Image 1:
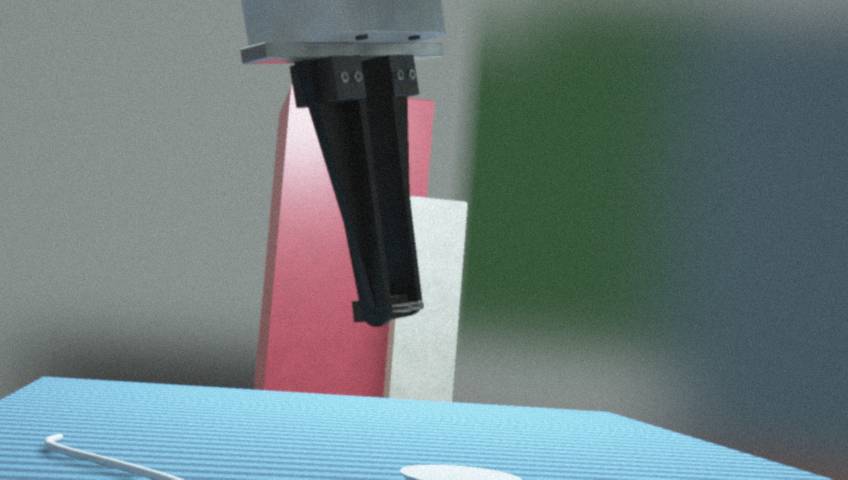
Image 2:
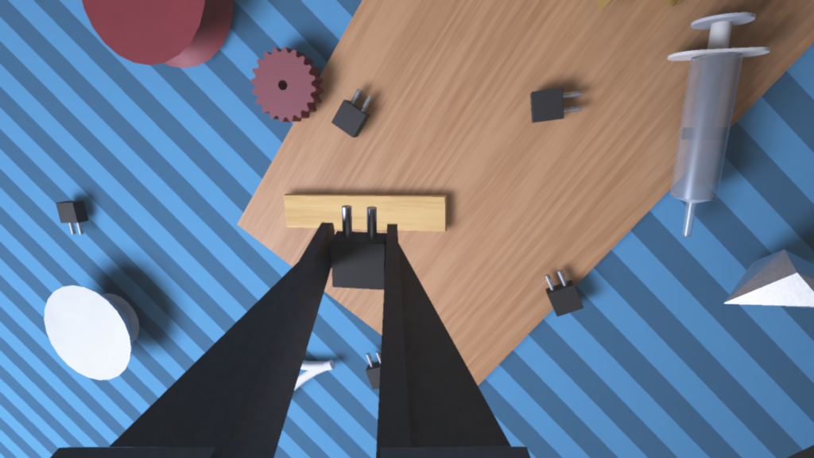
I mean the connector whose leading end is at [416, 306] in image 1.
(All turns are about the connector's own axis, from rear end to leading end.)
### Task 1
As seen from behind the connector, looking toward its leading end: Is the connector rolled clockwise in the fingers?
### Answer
no
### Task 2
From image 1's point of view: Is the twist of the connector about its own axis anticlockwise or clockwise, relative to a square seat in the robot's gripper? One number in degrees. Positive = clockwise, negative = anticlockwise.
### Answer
5
